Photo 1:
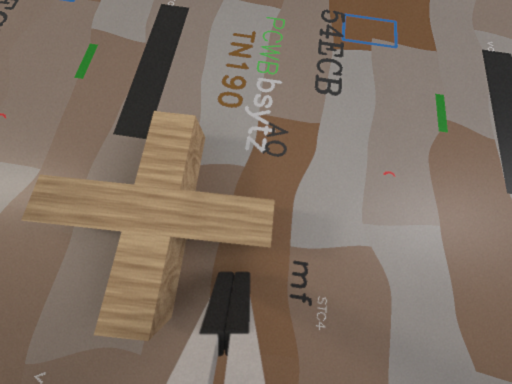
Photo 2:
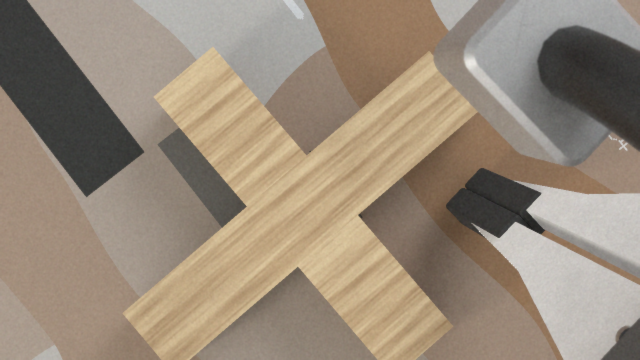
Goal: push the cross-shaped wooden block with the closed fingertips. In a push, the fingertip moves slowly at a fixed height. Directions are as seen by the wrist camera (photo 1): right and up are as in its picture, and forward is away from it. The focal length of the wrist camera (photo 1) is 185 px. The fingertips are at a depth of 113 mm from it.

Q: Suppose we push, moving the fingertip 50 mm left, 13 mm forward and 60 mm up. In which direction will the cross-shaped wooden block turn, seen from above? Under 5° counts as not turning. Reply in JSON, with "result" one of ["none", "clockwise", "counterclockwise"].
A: {"result": "counterclockwise"}

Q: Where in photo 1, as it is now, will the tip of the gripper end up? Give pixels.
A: [162, 183]

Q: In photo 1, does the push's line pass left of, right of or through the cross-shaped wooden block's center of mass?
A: Right of it

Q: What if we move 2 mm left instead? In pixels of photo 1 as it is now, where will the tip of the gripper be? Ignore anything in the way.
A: [230, 280]

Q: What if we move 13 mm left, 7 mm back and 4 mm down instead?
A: [209, 292]

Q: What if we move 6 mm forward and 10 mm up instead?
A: [235, 259]
